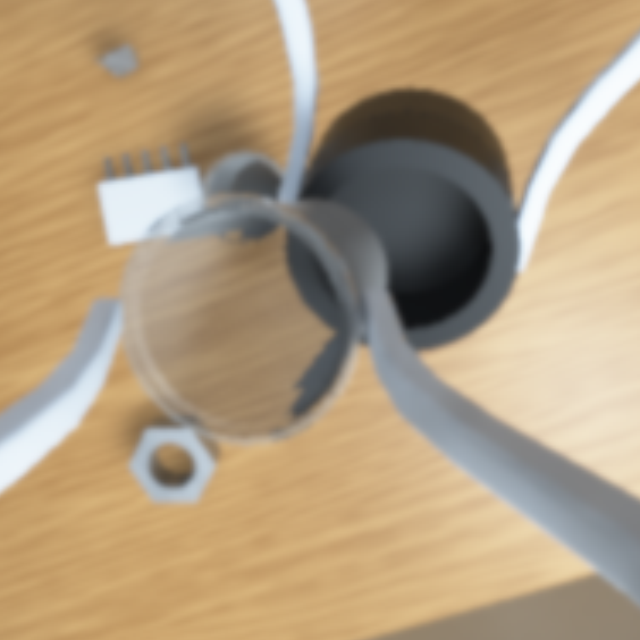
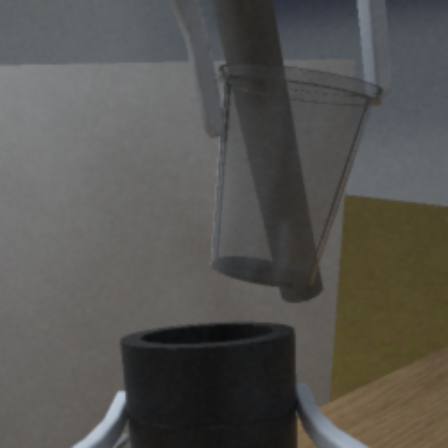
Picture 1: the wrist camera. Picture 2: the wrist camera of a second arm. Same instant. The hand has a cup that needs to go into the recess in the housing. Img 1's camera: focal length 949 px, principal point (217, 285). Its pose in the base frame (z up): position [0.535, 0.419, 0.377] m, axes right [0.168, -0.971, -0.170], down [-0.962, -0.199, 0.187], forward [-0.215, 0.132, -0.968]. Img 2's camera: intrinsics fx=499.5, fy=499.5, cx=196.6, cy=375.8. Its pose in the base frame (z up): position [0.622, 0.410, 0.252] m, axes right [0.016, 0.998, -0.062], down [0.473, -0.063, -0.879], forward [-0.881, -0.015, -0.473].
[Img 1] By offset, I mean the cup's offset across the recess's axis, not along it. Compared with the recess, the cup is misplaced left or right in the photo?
Left

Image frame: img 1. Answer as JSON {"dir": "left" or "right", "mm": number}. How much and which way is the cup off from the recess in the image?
{"dir": "left", "mm": 13.9}

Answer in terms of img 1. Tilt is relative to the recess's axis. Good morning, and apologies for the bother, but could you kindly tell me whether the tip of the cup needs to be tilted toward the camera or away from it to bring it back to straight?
Toward
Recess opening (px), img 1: (400, 251)
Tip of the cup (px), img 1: (315, 271)
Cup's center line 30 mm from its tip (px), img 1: (256, 307)
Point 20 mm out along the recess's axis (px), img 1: (395, 302)
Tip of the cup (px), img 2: (261, 272)
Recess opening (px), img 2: (207, 333)
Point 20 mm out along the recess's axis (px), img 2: (201, 248)
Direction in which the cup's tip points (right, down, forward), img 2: [-0.14, 0.89, 0.42]
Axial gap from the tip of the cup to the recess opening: 13.7 mm
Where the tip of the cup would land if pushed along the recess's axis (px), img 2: (263, 329)
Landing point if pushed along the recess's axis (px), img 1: (324, 239)

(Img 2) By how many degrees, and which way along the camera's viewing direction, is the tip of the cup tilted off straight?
12° away from the camera

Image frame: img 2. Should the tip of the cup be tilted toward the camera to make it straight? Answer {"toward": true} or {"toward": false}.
{"toward": true}
